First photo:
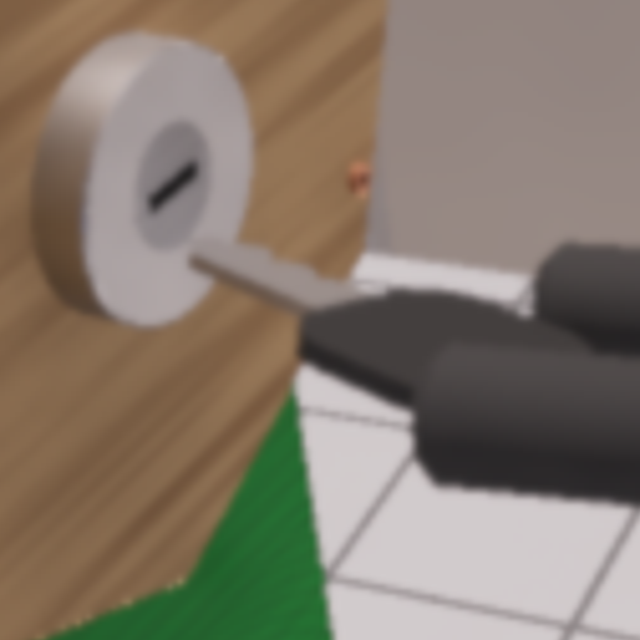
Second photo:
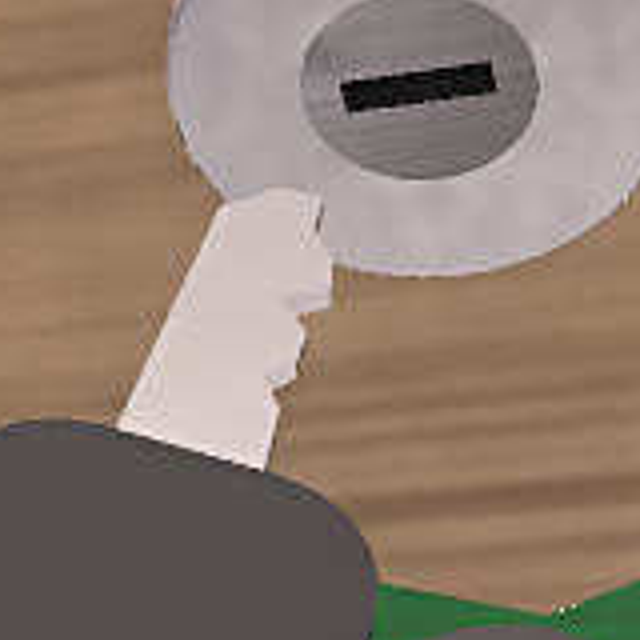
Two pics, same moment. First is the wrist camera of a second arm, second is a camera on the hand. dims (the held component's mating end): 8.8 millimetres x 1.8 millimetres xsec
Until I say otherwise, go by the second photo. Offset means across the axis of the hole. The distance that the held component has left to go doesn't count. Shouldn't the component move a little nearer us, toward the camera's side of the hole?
Yes
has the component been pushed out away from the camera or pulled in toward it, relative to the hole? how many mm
pushed out away from the camera, 3 mm
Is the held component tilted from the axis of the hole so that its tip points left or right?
Right
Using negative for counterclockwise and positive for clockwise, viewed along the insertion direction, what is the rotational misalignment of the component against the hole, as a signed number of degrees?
+17.3°
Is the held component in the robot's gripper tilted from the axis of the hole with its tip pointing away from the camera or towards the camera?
Towards
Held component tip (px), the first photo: (200, 245)
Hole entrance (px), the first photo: (173, 186)
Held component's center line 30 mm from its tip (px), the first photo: (405, 334)
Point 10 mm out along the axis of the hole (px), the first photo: (248, 202)
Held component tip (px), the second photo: (302, 203)
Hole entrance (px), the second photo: (418, 87)
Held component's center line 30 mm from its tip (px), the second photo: (147, 560)
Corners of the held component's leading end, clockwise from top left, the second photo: (282, 187), (324, 197), (321, 219), (280, 208)
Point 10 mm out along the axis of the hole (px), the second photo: (414, 184)
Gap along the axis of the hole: 8 mm
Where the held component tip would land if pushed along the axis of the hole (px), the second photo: (309, 123)
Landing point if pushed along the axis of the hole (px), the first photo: (137, 231)
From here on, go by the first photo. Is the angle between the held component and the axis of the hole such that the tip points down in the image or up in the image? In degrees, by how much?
Up, 8.1°
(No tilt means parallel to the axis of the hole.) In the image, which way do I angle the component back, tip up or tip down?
Tip down
